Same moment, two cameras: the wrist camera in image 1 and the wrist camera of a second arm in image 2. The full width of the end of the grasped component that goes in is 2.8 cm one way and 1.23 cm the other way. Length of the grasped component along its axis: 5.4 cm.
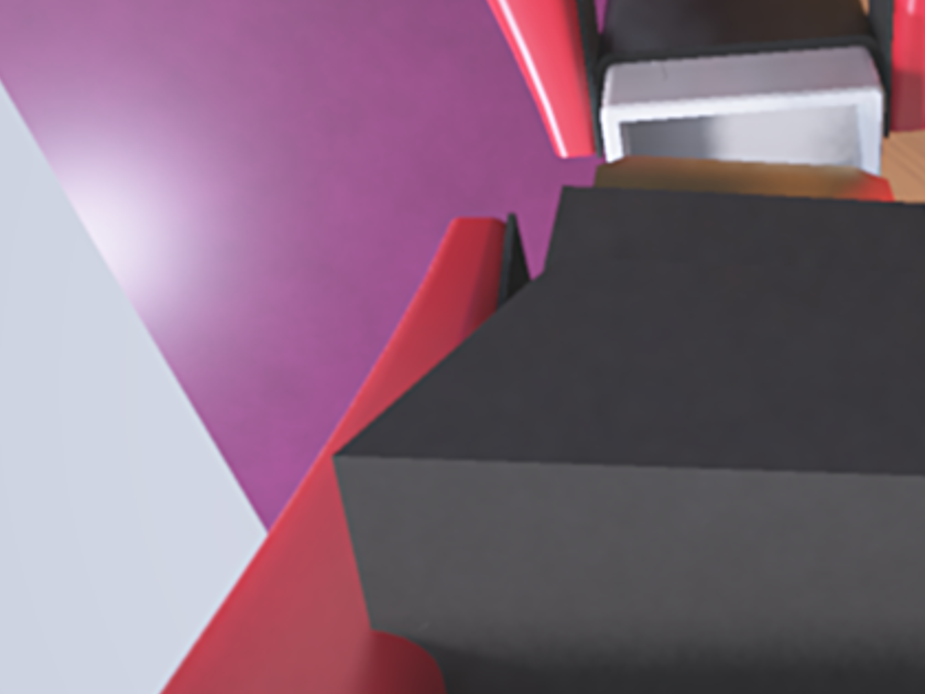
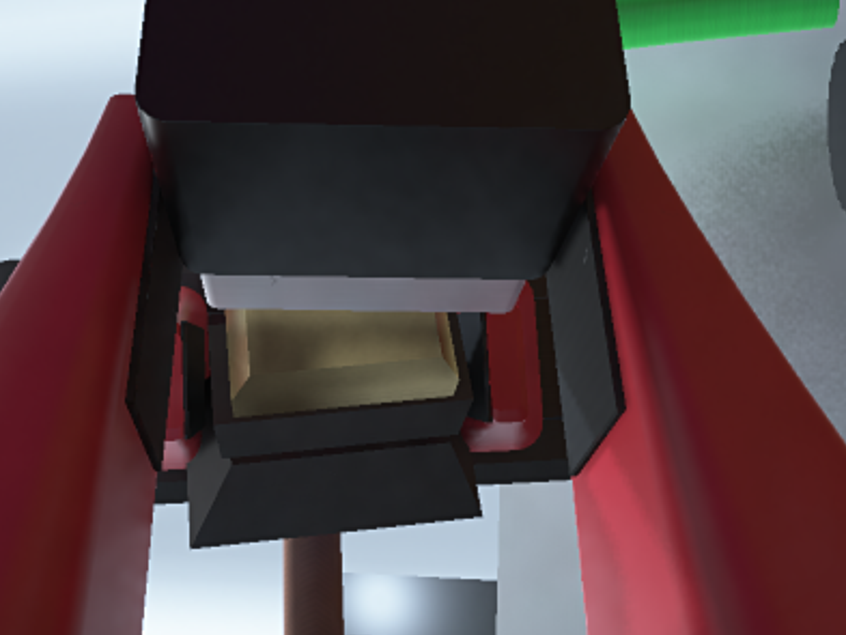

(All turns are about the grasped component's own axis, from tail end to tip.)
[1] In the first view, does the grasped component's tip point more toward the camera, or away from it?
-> Away
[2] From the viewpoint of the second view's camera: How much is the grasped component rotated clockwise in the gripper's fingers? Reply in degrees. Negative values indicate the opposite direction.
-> -3
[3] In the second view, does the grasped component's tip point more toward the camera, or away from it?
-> Toward
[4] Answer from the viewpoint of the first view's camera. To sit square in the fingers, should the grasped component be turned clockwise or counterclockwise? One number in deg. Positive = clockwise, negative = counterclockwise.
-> -3
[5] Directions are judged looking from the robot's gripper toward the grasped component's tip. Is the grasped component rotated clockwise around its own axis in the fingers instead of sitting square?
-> Yes
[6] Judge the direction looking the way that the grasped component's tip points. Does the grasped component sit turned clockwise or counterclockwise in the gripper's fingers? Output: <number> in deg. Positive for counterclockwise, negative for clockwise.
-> -3
